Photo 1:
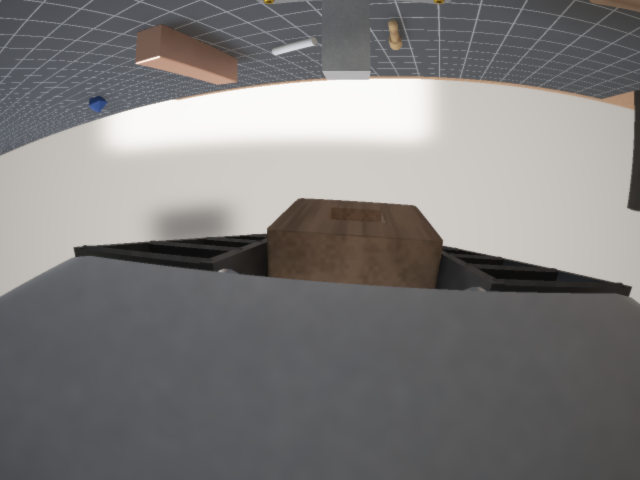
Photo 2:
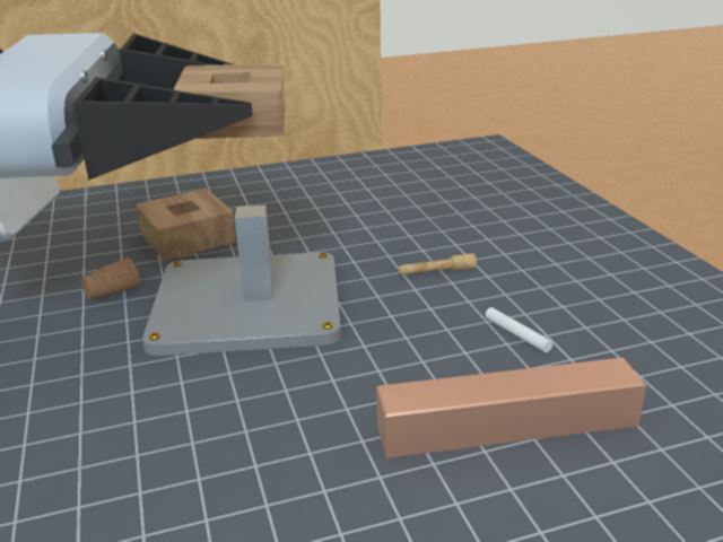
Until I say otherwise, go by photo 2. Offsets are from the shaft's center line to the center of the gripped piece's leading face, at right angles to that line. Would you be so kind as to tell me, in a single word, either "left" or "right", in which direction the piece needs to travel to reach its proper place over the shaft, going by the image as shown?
right
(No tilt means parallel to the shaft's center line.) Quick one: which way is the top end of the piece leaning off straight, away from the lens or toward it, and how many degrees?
Toward the lens, 1.9°
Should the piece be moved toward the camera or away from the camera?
toward the camera
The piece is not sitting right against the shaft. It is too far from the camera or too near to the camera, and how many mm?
Too far from the camera, by 3 mm.
